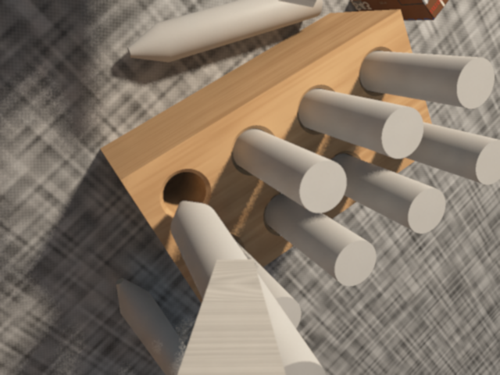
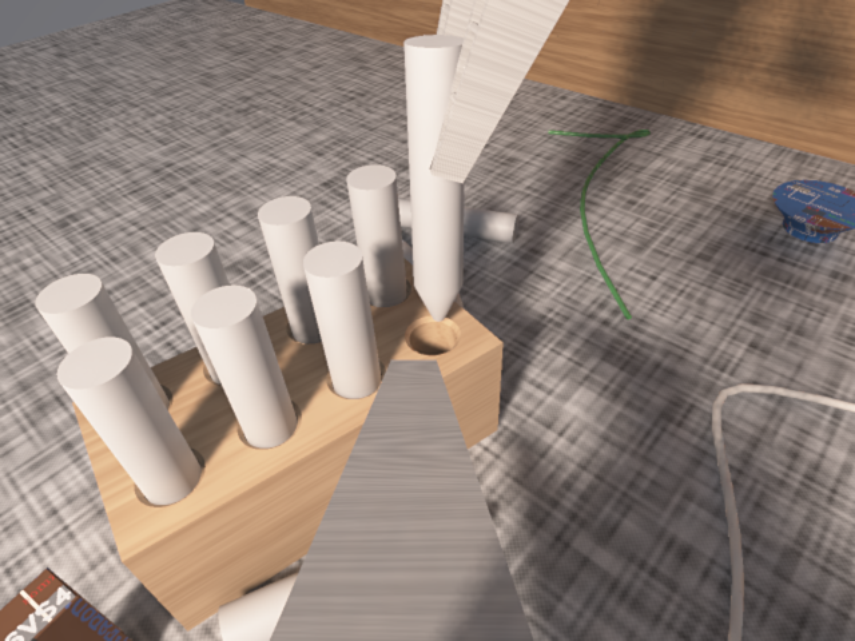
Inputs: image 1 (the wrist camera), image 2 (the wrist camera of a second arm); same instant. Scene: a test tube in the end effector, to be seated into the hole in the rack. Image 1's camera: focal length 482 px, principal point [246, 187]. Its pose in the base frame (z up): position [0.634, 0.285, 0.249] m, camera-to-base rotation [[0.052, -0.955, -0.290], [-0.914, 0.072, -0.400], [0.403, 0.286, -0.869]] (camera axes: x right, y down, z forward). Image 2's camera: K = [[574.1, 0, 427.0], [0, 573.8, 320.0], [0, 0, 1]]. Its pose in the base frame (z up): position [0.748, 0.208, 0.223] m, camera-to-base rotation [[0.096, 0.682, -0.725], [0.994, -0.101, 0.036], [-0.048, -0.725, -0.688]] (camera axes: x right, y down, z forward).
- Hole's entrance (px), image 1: [186, 194]
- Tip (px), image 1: [183, 206]
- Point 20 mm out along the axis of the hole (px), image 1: [199, 208]
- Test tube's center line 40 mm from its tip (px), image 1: [209, 249]
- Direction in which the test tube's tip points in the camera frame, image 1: [-0.36, -0.40, 0.84]
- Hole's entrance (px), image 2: [432, 335]
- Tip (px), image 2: [438, 318]
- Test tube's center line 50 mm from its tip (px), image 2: [437, 217]
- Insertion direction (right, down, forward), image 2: [0.05, 0.72, 0.69]
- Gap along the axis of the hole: 7.4 mm
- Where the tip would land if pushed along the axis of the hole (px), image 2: [439, 329]
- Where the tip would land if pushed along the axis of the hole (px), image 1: [179, 201]

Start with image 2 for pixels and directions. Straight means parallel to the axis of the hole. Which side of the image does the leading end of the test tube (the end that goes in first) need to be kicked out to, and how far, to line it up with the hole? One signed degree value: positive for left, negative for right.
-2°

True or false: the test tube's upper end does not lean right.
false

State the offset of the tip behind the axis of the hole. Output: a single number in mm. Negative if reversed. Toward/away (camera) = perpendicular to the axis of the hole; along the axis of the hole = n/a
3.2

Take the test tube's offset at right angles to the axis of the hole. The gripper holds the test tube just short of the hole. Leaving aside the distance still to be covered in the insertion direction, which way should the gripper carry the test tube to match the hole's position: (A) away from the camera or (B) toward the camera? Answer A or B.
B

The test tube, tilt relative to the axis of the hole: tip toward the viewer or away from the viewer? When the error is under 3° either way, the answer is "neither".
Toward

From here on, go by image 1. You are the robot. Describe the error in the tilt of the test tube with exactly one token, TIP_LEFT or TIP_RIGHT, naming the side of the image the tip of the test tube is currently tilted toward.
TIP_RIGHT

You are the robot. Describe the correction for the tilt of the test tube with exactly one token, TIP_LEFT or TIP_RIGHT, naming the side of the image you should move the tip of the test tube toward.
TIP_LEFT
